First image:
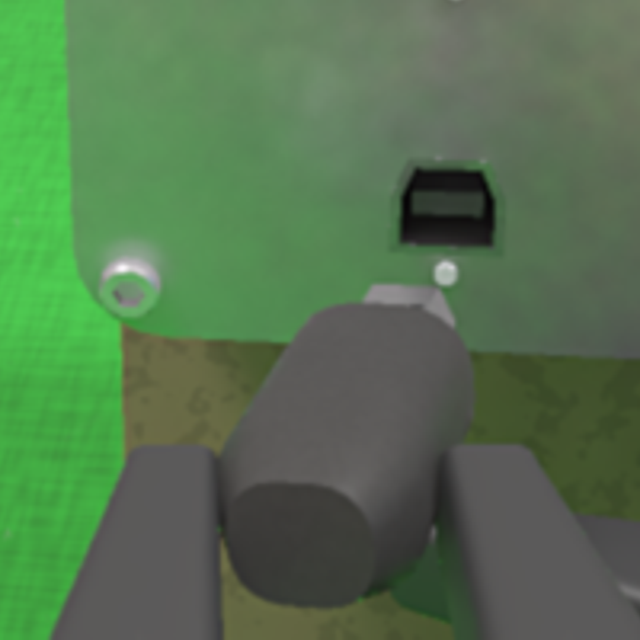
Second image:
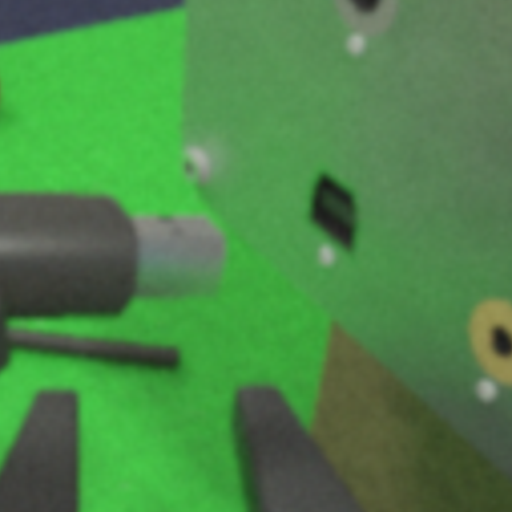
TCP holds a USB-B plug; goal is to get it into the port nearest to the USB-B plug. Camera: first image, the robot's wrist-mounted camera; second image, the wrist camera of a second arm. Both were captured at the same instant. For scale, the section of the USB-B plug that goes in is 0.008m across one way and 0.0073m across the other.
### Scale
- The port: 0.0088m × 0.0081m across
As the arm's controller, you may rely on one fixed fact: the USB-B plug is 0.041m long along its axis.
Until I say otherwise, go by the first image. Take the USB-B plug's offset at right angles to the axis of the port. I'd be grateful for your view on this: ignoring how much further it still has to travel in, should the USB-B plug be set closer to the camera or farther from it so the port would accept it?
closer
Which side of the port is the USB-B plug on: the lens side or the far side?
the far side
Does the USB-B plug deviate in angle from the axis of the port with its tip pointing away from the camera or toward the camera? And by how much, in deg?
12° away
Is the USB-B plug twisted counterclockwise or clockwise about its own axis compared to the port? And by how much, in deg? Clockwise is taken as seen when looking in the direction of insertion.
6° counterclockwise
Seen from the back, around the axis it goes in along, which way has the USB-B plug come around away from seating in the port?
Counterclockwise
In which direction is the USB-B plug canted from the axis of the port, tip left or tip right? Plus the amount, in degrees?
10° right
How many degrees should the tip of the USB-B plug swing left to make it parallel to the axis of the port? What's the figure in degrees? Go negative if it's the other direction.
10
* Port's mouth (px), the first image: (447, 207)
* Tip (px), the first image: (408, 326)
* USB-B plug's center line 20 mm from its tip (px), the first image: (363, 417)
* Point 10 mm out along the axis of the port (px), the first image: (451, 262)
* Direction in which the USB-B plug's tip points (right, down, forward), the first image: [0.29, -0.12, 0.95]
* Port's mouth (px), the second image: (334, 210)
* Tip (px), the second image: (210, 252)
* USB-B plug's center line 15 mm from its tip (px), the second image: (91, 254)
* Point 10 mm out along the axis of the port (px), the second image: (268, 233)
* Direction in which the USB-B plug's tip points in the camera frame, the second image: [0.95, 0.04, 0.32]
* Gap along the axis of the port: 16 mm
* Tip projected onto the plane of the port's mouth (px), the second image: (312, 217)
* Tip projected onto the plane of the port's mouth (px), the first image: (406, 236)
